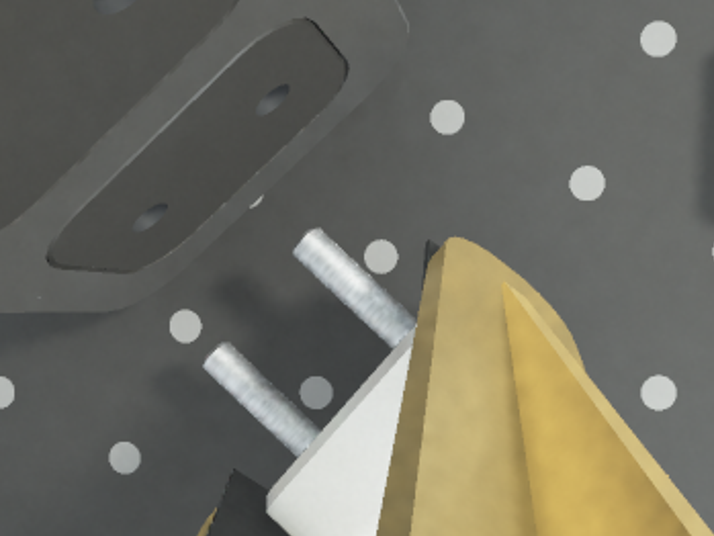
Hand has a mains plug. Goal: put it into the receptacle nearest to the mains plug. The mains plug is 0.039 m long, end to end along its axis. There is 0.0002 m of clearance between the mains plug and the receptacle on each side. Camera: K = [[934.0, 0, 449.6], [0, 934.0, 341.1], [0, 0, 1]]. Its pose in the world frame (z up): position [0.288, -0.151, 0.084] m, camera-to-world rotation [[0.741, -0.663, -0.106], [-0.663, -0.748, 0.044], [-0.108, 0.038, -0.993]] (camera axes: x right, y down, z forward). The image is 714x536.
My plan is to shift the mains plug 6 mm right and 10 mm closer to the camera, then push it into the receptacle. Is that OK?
Not yet. Tilt the mains plug's rear end 5 degrees left, pivoting on its tip. Roll it 13 degrees clockwise, as seen from its rear end. Then make that move, and push it straight in.

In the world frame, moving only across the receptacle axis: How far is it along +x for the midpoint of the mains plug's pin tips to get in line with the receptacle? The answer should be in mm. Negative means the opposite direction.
8

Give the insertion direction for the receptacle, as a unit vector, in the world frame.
[0.00, 1.00, 0.00]

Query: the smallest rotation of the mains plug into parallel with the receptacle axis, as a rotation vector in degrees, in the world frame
[0, 0, -5]

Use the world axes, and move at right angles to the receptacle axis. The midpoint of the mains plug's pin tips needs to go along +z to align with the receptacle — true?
Yes

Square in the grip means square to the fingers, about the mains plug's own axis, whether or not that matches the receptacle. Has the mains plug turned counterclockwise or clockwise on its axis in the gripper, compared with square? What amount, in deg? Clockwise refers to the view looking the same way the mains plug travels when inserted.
0 degrees

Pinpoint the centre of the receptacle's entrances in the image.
[210, 159]

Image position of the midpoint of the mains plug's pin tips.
[257, 297]

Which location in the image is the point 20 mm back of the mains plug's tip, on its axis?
[378, 411]

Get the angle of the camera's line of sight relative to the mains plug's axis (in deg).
77 degrees

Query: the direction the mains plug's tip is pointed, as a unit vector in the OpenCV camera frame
[-0.73, -0.68, 0.05]

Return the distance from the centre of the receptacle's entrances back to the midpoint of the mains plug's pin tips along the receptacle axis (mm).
13 mm

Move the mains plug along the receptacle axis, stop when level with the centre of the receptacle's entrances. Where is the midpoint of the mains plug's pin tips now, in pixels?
[187, 217]

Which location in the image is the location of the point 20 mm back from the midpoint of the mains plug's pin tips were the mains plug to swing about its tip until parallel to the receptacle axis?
[366, 422]
